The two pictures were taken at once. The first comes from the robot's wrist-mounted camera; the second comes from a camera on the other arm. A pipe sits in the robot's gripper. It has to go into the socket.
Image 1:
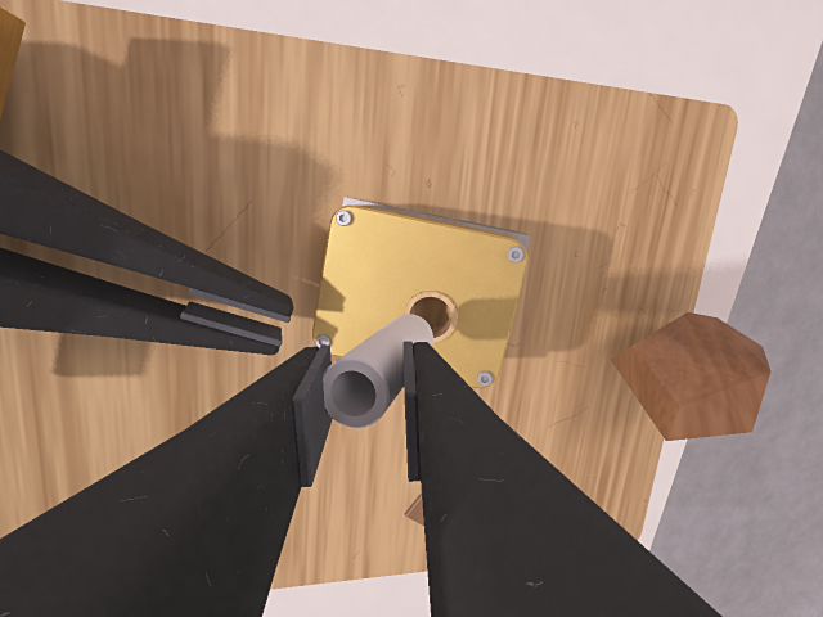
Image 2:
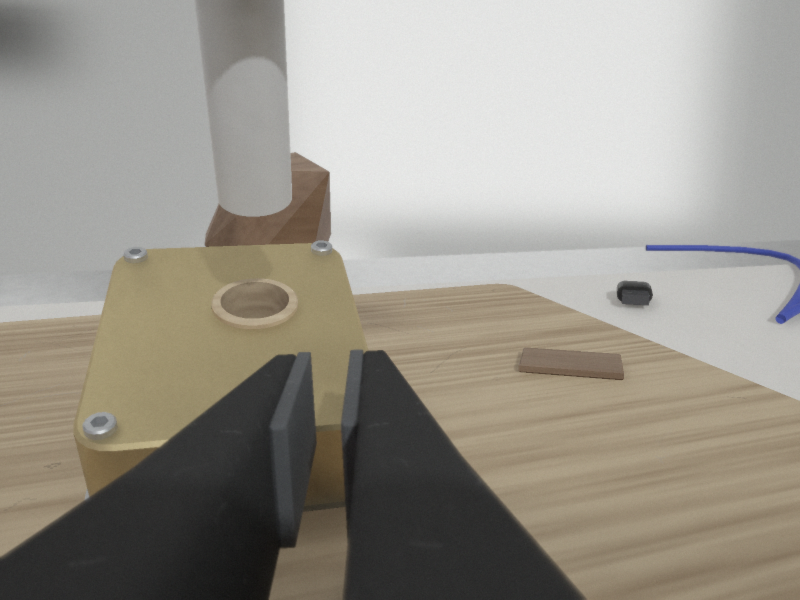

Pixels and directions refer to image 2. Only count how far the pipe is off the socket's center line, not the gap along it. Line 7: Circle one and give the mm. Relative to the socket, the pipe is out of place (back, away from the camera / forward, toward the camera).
Forward, toward the camera, 4.6 mm
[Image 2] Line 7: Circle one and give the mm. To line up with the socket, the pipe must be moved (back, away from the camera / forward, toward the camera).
Back, away from the camera, 4.6 mm
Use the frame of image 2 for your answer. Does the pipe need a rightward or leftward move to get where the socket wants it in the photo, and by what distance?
Leftward, 1.1 mm
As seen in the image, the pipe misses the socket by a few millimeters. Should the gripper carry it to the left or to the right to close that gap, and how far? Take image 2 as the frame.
To the left, 1.1 mm
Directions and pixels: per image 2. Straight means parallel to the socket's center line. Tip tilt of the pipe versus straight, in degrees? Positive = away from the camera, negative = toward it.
+6°
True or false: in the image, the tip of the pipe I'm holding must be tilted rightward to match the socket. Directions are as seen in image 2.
False
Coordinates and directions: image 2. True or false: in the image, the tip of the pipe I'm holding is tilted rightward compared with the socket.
True
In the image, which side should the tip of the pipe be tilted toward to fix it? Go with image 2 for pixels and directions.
Left
